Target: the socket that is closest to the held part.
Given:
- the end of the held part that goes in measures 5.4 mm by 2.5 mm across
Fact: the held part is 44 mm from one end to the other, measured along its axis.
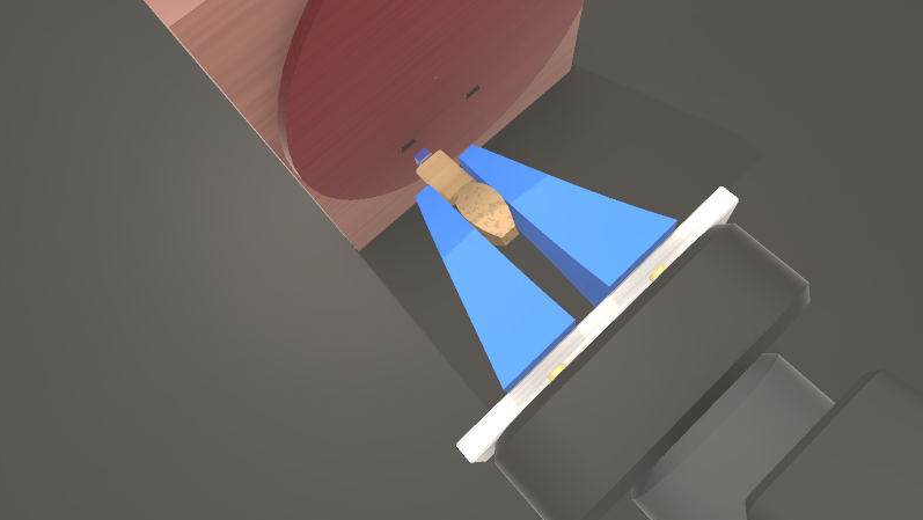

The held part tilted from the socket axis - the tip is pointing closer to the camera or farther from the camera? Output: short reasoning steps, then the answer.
If it were straight, the held part would be seen about 66° from end-on
It's seen about 47° from end-on
Its back end leans 66 - 47 = 19° closer to the camera, so its tip points farther from the camera
Final answer: Farther
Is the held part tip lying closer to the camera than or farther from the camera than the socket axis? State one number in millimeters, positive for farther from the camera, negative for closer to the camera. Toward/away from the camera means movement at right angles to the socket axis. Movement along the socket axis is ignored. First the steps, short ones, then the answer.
Tip at (420, 154), socket at (408, 145)
Gap along the axis ≈ 2.5 mm
Pushed straight in, it lands at (415, 149)
Its miss has a component of 7.7 px farther from the camera
Scale that way ≈ 1.41 px/mm
Offset = 7.7 / 1.41 = 5.5 mm
Final answer: 5.5
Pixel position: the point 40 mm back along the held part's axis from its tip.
(501, 228)
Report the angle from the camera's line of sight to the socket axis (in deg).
65°
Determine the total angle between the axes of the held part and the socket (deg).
20°
